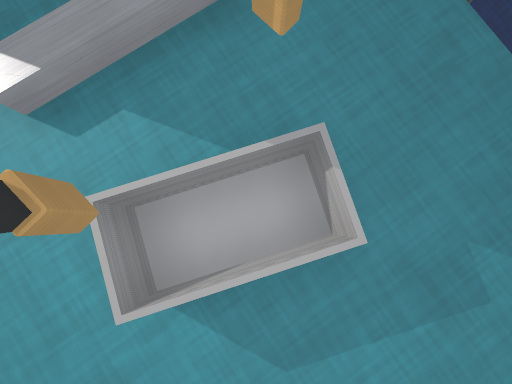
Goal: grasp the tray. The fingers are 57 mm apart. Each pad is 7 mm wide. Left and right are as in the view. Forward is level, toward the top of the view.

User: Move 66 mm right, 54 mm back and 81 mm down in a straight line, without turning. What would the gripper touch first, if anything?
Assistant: Nothing
